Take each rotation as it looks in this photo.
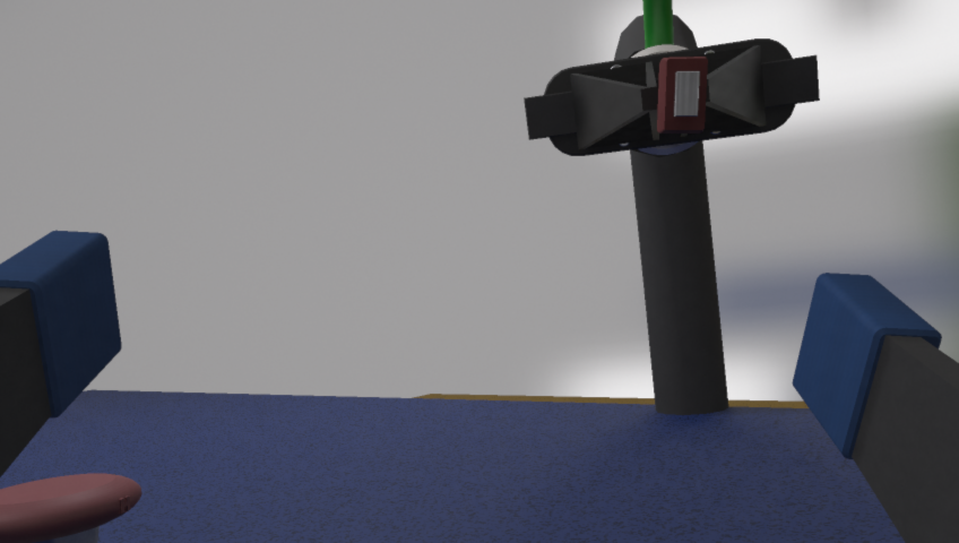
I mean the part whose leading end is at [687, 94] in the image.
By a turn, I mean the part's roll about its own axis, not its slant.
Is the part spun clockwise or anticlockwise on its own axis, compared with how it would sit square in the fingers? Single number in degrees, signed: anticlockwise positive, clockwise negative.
-7.5

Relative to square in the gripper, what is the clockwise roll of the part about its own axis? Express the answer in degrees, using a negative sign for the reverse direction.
7.5

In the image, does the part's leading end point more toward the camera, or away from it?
toward
